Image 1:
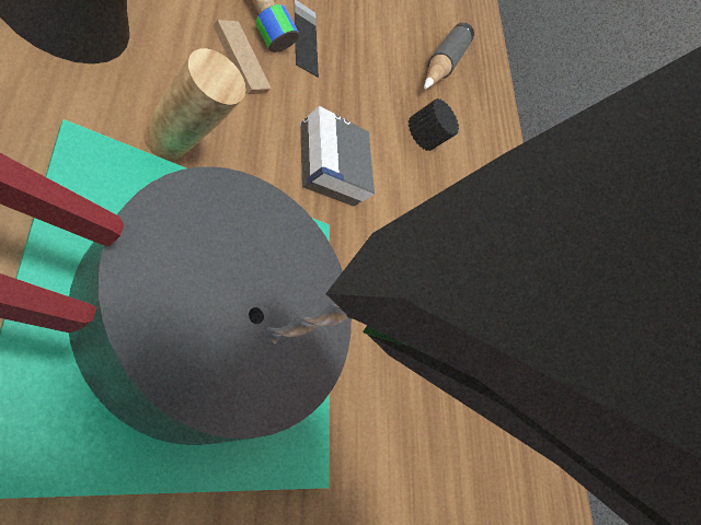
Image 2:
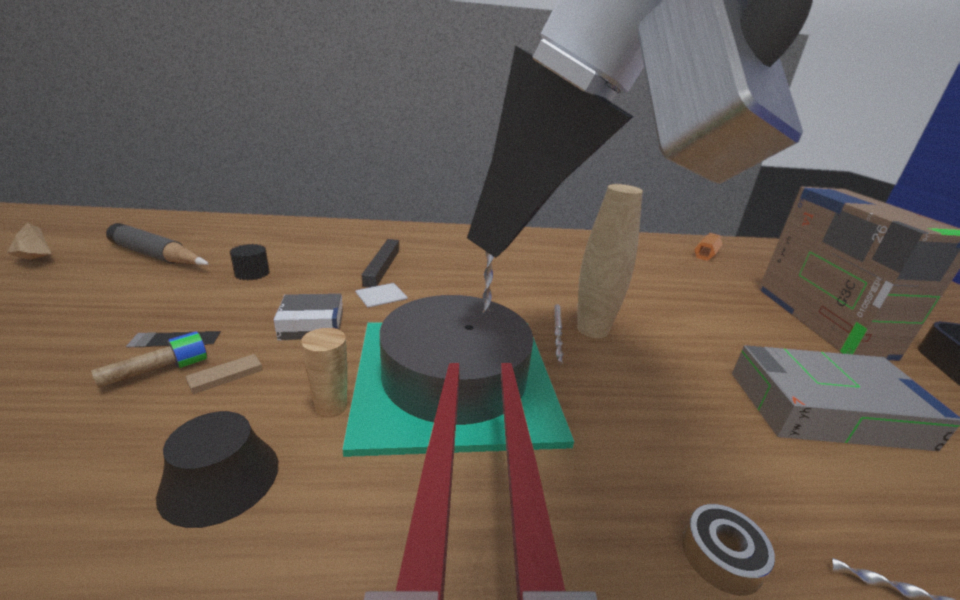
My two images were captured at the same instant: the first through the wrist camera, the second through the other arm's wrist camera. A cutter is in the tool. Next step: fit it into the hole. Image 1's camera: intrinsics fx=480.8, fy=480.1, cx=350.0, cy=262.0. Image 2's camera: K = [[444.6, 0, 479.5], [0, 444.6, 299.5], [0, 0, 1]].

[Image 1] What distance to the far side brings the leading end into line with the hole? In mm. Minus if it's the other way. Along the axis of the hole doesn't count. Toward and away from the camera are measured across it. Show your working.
Image 1: leading end at [271, 335], hole at [256, 315]
Image 2: leading end at [486, 312], hole at [469, 327]
Let g be the gap along the axis, d the offset away from image 1's camera, and s the offset downward in image 1
s ≈ 6.8 mm
In image 1 it looks 1.5 mm out along the axis: 0.57 g + 0.82 d - 0.03 s = 1.5
In image 2 it looks 8.9 mm out along the axis: 0.85 g + 0.42 d + 0.33 s = 8.9
Solving: g = 10.4 mm, d = -5.1 mm
So: 5.1
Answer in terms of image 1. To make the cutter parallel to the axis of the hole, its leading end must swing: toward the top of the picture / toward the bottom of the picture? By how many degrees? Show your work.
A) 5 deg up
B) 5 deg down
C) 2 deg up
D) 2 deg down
Leading end at [271, 335]
20 mm back along its center line: [322, 318]
If it were straight, that would be at [316, 317]
The difference has a component of 2.8 px toward the bottom of the picture
At about 4.08 px/mm, that's 2.8 / 4.08 = 0.7 mm
Its rear end leans asin(0.7 / 20) = 2° that way, so its leading end points toward the top of the picture
So: D
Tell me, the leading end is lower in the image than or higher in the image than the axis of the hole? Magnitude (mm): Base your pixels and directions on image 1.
Lower, 6.8 mm
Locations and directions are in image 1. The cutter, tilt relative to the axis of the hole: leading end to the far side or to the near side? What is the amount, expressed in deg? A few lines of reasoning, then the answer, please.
If it were straight, the cutter would be seen about 35° from end-on
It's seen about 40° from end-on
Its rear end leans 40 - 35 = 5° to the far side, so its leading end points to the near side
So: Near side, 5 deg
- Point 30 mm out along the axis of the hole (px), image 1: [319, 286]
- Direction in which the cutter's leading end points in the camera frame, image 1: [-0.72, 0.31, 0.62]
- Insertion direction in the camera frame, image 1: [-0.66, 0.32, 0.68]
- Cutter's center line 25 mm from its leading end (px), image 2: [488, 268]
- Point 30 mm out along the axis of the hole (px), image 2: [472, 278]
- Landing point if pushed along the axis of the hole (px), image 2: [484, 328]
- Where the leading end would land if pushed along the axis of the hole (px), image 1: [251, 343]
